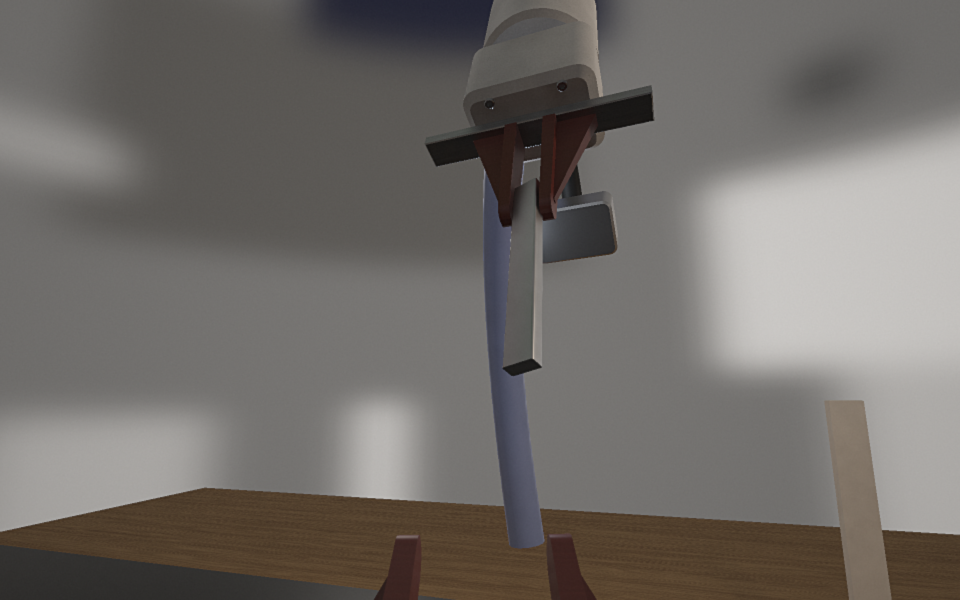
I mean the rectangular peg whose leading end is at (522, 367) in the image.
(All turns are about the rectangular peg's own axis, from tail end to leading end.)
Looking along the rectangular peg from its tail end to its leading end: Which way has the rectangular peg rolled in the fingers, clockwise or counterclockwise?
clockwise
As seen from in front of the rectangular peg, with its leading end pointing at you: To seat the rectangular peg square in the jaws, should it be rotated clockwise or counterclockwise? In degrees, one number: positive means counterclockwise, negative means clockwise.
-18
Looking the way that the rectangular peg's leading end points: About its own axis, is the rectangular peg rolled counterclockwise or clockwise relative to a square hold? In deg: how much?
clockwise, 18°
